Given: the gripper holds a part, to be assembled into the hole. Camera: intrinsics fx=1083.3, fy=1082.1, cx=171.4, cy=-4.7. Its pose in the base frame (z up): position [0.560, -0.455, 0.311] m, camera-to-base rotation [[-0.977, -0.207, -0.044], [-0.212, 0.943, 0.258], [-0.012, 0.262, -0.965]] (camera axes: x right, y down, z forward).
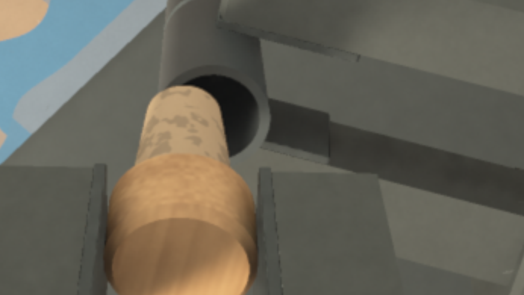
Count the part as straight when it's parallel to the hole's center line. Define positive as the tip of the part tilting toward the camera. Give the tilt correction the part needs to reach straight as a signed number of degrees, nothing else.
-11

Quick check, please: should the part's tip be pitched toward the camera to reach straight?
No

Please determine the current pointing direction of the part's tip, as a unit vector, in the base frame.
[0.04, -0.25, -0.97]

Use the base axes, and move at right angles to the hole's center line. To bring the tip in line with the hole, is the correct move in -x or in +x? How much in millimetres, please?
3.6 mm -x

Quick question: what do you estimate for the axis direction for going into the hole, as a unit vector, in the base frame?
[0.00, -0.06, -1.00]

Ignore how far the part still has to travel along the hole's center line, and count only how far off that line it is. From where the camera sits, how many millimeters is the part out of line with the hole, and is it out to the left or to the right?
3.5 mm, to the left

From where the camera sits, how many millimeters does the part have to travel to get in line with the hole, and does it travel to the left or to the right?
3.5 mm, to the right

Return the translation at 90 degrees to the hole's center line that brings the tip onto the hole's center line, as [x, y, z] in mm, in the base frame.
[-3.6, -0.1, 0.0]

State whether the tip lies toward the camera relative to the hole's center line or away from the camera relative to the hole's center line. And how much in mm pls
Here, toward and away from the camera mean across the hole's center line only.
0.6 mm toward
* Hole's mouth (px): (212, 118)
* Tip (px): (183, 116)
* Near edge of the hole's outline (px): (213, 74)
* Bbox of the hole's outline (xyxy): [165, 74, 259, 160]
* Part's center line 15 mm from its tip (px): (182, 197)
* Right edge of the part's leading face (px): (220, 116)
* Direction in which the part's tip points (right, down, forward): [0.02, -0.49, 0.87]

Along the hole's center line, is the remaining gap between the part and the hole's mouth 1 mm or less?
Yes
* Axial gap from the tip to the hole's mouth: 1.0 mm
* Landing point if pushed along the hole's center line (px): (183, 113)
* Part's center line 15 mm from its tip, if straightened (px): (181, 175)
